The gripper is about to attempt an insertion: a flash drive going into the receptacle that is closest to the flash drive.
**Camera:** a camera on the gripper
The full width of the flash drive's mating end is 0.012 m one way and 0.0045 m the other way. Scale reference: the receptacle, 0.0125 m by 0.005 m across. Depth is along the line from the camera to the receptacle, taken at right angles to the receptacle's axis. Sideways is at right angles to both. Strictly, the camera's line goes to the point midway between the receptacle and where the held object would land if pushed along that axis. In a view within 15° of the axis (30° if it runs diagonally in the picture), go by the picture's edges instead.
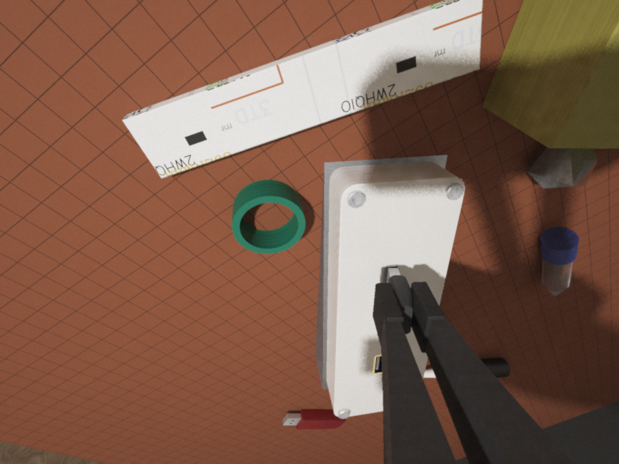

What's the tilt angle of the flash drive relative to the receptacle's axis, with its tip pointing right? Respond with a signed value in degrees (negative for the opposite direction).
7
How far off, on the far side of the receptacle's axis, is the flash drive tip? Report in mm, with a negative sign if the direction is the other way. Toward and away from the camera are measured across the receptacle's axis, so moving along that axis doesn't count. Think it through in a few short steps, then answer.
Tip at (392, 280), receptacle at (390, 278)
Gap along the axis ≈ 1.6 mm
Pushed straight in, it lands at (390, 278)
Its miss has a component of 0.1 px to the near side
Scale that way ≈ 1.72 px/mm
Offset = 0.1 / 1.72 = 0.1 mm
Answer: -0.1
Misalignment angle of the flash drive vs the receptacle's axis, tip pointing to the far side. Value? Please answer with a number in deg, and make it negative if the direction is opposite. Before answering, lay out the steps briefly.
If it were straight, the flash drive would be seen about 43° from end-on
It's seen about 29° from end-on
Its back end leans 43 - 29 = 14° to the near side, so its tip points to the far side
Answer: 14
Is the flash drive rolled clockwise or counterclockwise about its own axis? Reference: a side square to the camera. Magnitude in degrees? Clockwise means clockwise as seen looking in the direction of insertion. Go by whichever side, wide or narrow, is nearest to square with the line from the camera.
Clockwise, 19°
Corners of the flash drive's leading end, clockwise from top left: (387, 267), (398, 267), (396, 292), (386, 292)
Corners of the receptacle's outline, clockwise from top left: (386, 267), (397, 266), (394, 288), (384, 290)
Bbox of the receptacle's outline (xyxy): [384, 266, 397, 290]
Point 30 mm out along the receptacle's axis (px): (420, 327)
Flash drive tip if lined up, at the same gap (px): (392, 280)
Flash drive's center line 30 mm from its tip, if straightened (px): (422, 330)
